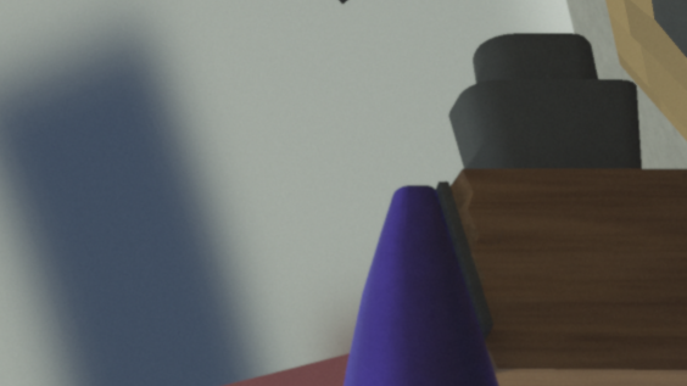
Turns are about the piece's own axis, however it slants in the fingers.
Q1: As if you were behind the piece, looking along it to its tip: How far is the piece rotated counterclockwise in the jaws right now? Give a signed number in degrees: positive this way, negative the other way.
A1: 2
